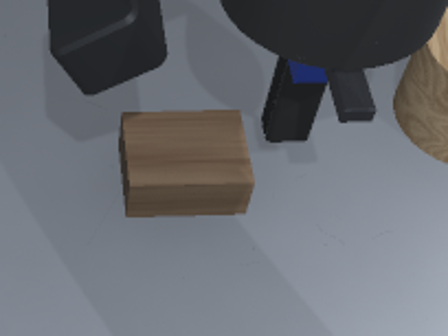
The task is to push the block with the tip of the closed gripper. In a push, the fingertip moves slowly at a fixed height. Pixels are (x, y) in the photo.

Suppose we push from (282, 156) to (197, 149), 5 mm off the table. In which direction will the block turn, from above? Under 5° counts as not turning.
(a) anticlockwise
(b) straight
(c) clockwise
a
